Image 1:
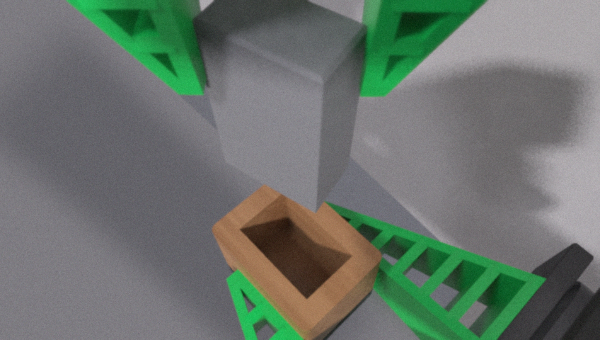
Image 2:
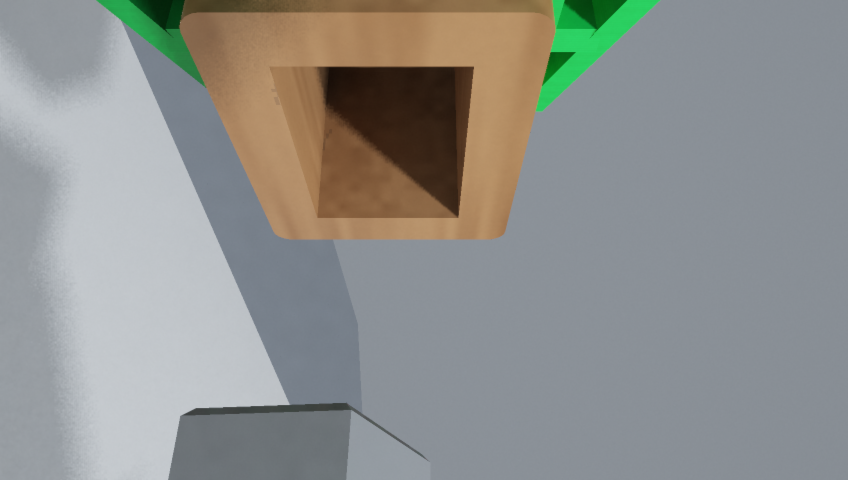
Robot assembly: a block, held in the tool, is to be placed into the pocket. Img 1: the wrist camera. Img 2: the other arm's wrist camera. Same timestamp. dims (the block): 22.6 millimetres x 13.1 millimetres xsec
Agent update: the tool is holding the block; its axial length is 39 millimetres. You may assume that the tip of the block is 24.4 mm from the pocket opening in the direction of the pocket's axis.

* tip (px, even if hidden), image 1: (286, 166)
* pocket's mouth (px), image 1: (294, 242)
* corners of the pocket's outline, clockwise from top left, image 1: (239, 229), (284, 191), (352, 255), (306, 299)
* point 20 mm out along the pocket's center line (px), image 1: (290, 204)
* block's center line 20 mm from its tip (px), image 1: (283, 106)
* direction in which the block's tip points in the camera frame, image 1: [0.00, 0.53, 0.85]
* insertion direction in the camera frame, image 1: [0.04, 0.53, 0.85]
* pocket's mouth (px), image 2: (381, 156)
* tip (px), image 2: (324, 434)
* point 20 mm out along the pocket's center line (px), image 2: (374, 366)
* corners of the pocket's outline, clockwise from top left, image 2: (269, 66), (474, 66), (458, 218), (317, 218)
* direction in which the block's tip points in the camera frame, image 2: [0.02, -0.89, 0.46]
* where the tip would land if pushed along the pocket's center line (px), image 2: (340, 185)
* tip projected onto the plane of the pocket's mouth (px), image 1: (293, 216)
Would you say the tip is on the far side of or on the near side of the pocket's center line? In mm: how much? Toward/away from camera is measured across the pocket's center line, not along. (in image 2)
6.0 mm to the far side
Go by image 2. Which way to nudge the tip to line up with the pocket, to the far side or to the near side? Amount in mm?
6.0 mm to the near side
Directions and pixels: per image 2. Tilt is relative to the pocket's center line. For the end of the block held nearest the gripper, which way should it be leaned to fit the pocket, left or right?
right
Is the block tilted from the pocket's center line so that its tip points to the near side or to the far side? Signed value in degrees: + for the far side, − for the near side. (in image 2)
1.6
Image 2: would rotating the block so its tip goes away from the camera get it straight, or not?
no
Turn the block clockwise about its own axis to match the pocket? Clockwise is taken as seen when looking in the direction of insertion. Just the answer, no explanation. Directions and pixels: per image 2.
yes
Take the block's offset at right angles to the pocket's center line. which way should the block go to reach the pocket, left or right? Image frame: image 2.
right
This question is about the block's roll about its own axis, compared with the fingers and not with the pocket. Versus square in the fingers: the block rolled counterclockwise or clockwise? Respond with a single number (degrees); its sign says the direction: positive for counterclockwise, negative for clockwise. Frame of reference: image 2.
-31.6
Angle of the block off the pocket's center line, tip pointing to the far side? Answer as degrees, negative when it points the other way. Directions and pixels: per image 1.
0.6
